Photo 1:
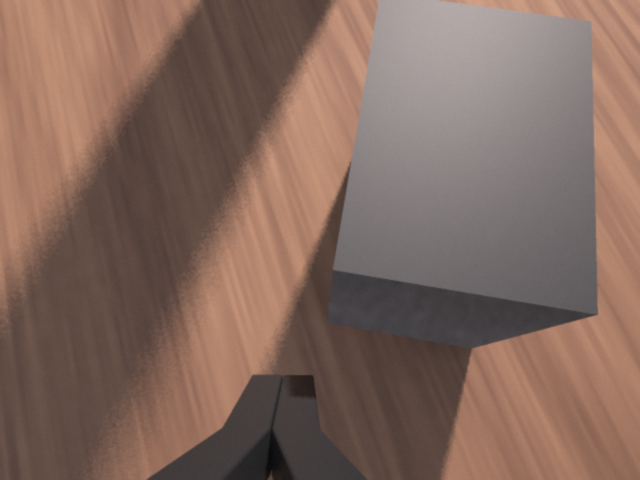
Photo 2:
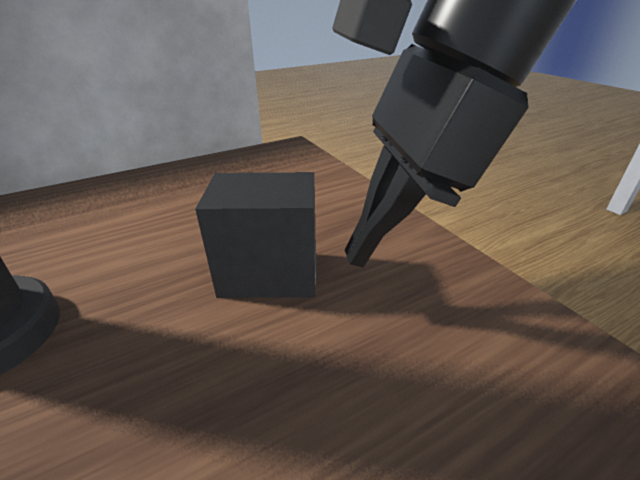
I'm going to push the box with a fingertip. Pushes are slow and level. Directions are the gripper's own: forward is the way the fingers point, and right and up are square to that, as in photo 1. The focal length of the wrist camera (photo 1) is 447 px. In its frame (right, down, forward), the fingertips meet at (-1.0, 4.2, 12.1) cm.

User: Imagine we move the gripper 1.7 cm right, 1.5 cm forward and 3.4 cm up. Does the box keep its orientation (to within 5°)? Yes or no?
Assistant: No

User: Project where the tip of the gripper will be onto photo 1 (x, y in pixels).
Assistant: (343, 262)

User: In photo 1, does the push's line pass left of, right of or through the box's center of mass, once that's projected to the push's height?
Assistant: Left of it

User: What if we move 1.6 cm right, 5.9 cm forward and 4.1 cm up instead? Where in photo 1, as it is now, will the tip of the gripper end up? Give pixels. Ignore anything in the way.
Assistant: (337, 230)

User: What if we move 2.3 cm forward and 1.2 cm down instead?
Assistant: (288, 398)

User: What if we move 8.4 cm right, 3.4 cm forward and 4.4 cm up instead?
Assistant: (542, 227)

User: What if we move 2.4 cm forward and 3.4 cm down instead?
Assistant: (288, 462)

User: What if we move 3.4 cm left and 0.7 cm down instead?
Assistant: (159, 416)

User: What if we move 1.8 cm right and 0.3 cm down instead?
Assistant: (348, 404)
